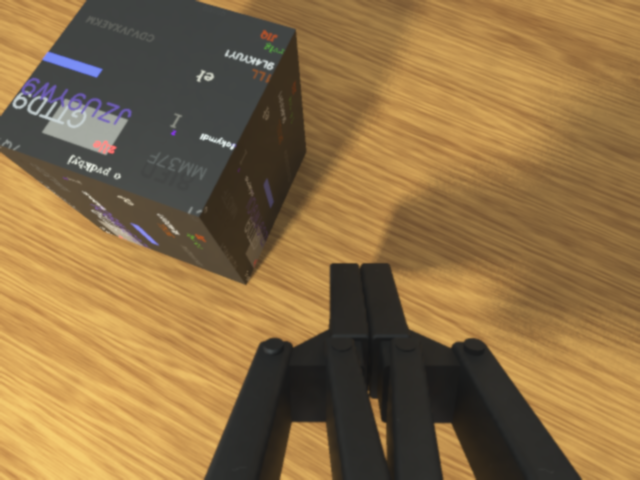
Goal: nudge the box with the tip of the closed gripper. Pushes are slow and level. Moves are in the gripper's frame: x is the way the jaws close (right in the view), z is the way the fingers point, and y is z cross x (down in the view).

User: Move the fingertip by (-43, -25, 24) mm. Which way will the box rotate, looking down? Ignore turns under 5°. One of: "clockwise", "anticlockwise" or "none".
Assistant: none

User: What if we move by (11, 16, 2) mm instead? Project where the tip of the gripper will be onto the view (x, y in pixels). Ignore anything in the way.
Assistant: (389, 326)
